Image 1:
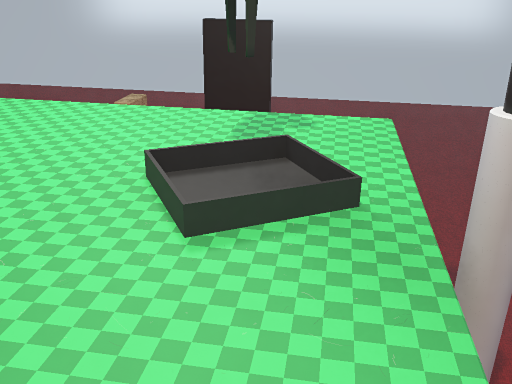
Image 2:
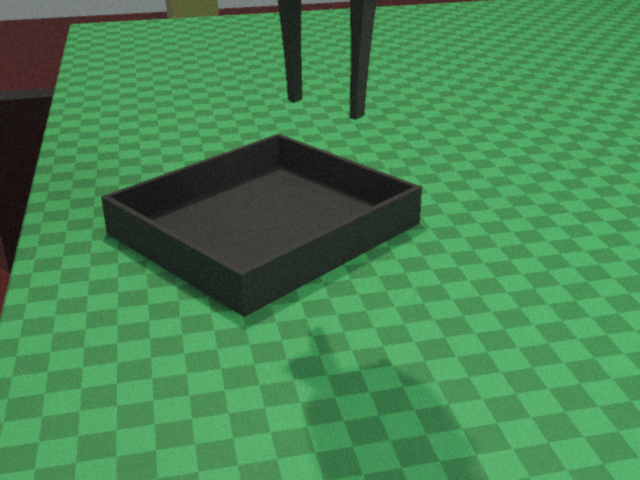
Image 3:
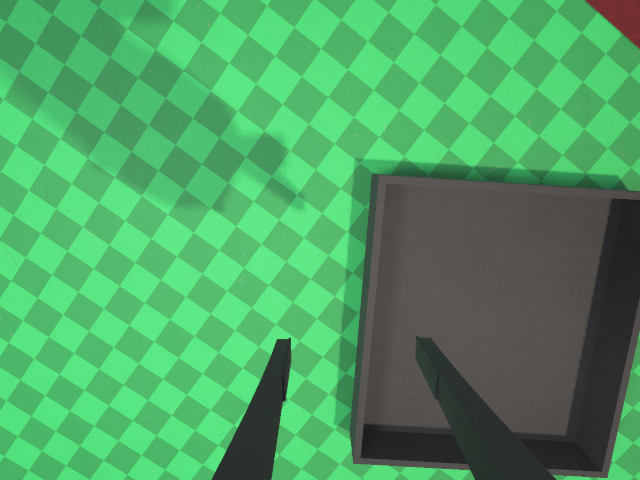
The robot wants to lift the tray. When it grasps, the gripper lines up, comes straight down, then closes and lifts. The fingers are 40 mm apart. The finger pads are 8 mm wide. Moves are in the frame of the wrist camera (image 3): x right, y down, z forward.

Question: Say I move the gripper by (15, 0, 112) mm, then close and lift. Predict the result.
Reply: It's held firmly, and lifts cleanly.

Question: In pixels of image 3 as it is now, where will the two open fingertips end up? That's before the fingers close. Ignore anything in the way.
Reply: (330, 298) and (398, 297)

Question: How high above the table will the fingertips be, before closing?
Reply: 10 mm
